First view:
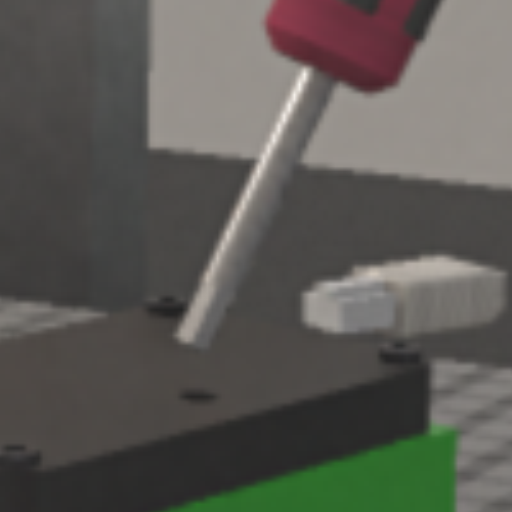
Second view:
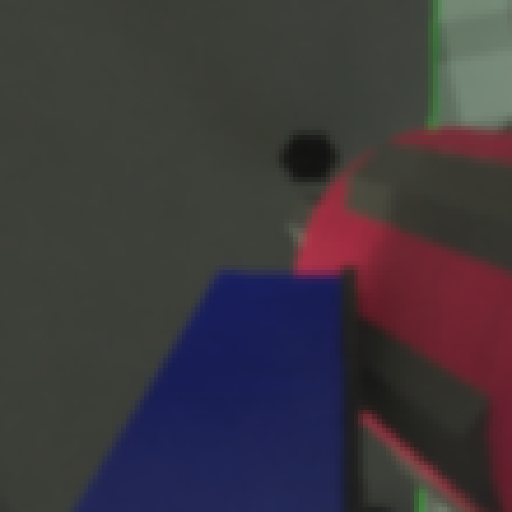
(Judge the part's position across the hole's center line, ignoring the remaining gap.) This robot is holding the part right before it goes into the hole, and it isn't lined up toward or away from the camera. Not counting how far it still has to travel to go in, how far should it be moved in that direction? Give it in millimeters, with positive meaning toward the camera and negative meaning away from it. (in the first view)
-2 mm

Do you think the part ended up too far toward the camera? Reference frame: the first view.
Yes

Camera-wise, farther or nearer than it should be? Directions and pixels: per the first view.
Nearer

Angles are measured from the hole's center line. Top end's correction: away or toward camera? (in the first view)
toward

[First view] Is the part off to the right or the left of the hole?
It's off to the left.

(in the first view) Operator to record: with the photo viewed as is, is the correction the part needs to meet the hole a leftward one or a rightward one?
Rightward

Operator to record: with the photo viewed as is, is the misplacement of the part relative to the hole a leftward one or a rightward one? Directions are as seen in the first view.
Leftward

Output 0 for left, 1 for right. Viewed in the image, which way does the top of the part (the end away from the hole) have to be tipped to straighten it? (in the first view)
0

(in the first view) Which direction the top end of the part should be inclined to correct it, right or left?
It should be inclined to the left.

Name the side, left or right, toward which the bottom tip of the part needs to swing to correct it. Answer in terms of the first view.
right
